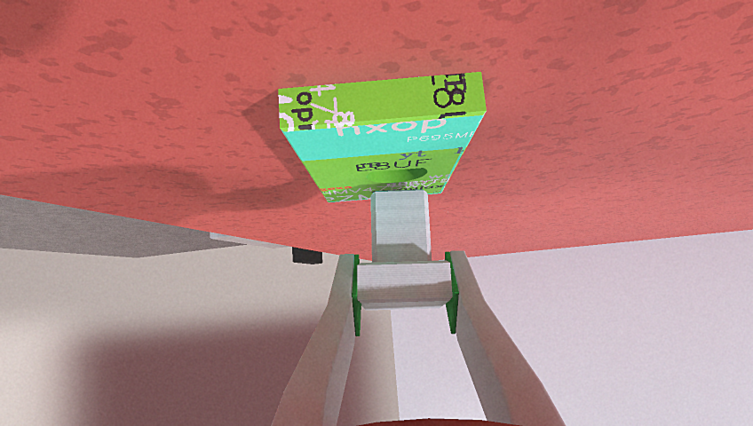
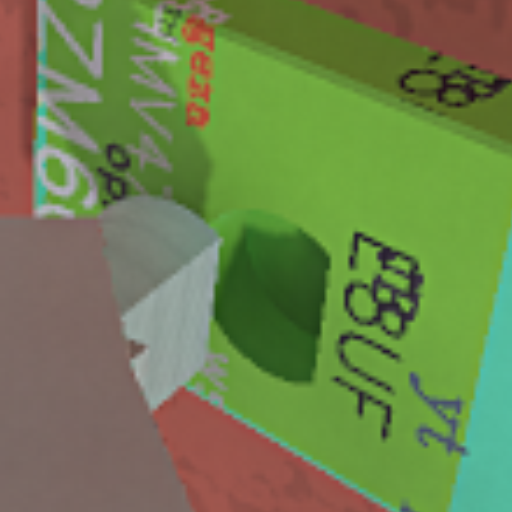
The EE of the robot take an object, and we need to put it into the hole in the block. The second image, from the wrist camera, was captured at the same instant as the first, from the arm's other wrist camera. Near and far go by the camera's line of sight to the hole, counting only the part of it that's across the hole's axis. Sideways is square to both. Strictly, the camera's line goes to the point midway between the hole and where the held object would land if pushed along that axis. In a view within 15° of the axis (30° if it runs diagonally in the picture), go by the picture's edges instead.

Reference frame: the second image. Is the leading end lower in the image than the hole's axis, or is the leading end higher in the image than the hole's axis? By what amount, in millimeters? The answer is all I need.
8.2 mm higher

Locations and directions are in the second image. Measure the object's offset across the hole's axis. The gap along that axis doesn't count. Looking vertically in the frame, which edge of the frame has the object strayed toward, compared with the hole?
The top edge

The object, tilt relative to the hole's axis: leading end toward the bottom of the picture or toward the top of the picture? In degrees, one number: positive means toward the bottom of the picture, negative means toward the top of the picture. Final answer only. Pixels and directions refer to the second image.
-4

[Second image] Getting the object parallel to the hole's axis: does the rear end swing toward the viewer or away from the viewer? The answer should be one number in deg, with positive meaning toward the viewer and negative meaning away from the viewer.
-6

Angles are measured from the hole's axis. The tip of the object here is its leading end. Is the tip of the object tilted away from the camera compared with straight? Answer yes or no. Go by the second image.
yes

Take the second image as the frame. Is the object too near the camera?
No

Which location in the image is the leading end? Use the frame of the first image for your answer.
(399, 195)

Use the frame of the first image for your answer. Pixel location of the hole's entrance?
(396, 174)

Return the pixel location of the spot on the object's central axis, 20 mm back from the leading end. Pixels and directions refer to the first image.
(401, 248)

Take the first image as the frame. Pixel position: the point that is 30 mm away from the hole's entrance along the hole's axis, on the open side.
(404, 261)

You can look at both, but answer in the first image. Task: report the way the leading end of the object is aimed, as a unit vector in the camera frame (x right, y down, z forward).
[-0.02, -0.95, 0.30]

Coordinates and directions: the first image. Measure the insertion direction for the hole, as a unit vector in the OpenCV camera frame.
[-0.08, -0.98, 0.18]

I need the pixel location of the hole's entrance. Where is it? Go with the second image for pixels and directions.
(274, 297)

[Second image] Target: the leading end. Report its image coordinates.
(168, 280)

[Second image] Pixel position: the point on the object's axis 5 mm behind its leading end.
(143, 300)

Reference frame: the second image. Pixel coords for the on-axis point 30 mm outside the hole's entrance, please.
(88, 431)

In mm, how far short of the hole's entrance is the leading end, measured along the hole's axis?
5.0 mm

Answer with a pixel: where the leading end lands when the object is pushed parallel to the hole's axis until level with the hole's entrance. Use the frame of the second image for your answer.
(196, 261)

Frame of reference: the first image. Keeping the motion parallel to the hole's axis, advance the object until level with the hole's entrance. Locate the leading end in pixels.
(397, 182)
